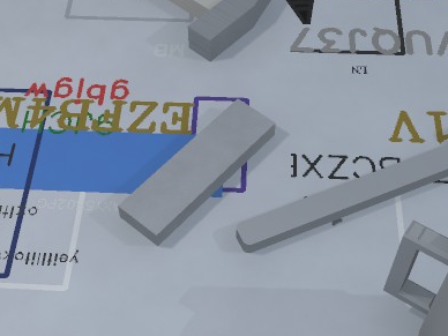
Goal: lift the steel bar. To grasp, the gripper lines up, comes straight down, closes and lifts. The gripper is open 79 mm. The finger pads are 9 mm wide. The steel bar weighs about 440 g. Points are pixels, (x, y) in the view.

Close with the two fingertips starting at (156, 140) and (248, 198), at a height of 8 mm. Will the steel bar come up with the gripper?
Yes
